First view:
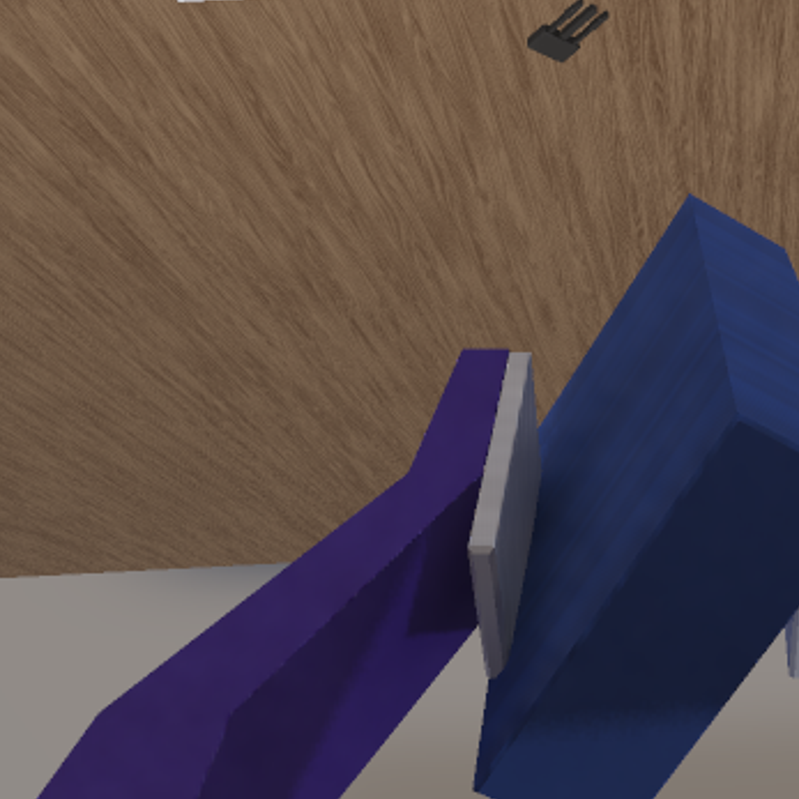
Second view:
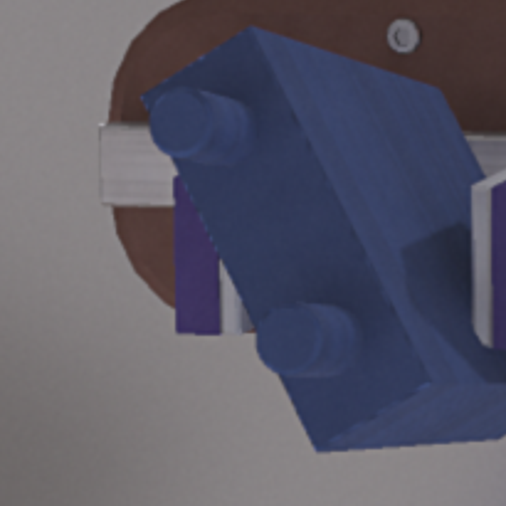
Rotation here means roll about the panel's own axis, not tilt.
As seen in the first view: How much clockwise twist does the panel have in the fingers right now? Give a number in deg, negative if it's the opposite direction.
32

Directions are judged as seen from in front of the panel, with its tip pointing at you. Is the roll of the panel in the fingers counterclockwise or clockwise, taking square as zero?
Counterclockwise

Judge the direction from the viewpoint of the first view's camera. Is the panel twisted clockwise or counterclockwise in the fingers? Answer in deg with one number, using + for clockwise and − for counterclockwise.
32
